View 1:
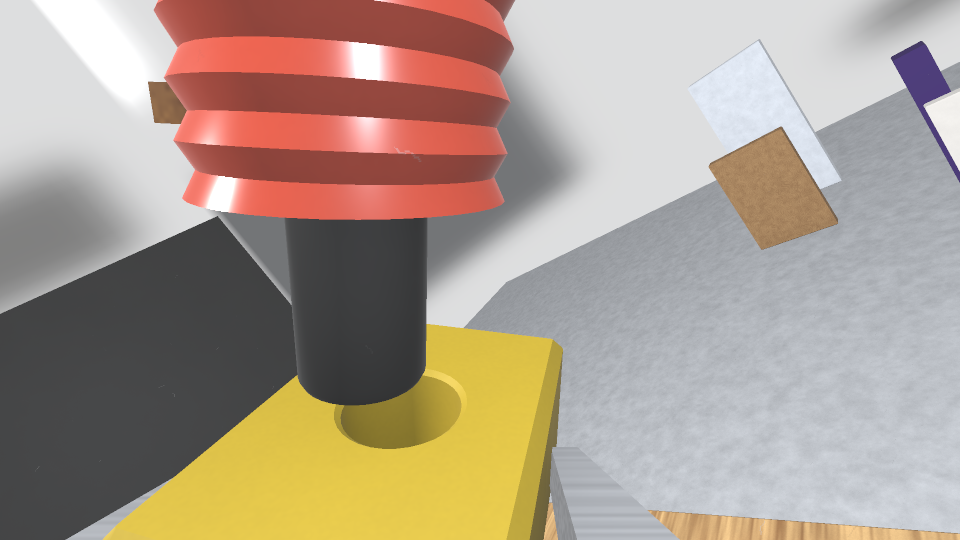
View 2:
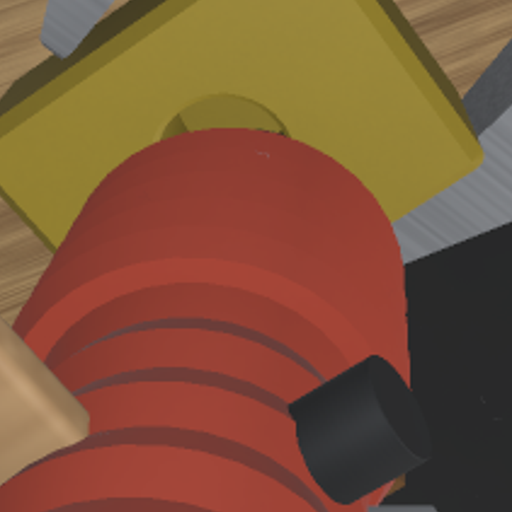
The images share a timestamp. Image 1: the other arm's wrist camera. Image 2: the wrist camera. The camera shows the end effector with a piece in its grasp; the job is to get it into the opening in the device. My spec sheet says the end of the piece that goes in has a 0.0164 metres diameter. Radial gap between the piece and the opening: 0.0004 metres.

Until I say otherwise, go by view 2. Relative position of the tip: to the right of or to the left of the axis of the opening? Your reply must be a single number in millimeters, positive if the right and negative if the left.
5
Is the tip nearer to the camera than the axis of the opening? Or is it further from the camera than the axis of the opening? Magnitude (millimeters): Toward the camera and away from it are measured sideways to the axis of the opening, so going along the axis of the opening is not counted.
0 mm
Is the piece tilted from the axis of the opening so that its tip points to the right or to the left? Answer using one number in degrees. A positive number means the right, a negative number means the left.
4
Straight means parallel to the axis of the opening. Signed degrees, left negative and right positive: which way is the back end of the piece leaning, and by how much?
-4°
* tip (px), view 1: (364, 371)
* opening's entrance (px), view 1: (402, 402)
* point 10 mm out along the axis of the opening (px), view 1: (397, 340)
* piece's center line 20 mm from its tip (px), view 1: (359, 223)
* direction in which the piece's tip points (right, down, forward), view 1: [-0.05, 0.96, 0.29]
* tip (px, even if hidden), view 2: (258, 188)
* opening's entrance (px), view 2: (223, 161)
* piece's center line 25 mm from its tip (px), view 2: (234, 290)
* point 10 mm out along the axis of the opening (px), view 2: (217, 194)
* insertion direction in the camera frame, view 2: [-0.07, -0.31, 0.95]
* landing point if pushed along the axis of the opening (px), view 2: (260, 167)
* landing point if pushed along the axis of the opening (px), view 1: (368, 413)
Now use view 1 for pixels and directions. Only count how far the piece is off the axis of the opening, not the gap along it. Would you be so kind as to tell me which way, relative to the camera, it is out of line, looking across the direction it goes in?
Toward the camera
